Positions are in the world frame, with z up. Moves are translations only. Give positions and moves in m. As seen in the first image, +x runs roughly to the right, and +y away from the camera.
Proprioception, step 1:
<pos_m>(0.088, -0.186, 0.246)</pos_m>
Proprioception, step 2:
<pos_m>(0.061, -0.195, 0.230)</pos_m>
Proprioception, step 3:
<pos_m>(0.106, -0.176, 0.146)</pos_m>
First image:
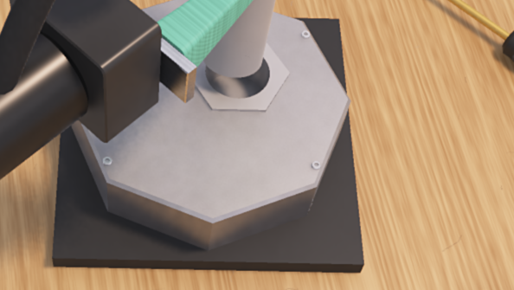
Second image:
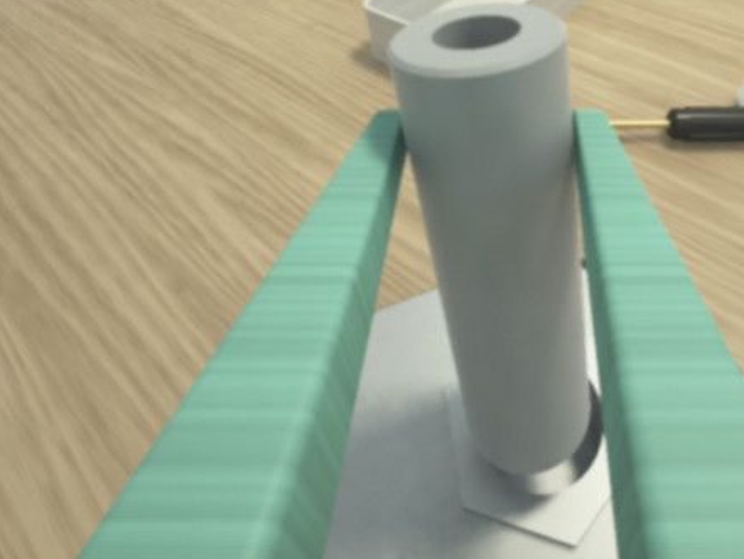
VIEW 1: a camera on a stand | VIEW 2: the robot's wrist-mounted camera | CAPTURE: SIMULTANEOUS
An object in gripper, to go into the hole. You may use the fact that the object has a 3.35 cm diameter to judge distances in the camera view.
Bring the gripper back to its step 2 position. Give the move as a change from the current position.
(-0.045, -0.019, 0.084)

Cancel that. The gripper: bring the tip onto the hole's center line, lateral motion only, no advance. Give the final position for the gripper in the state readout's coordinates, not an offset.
(0.110, -0.177, 0.146)
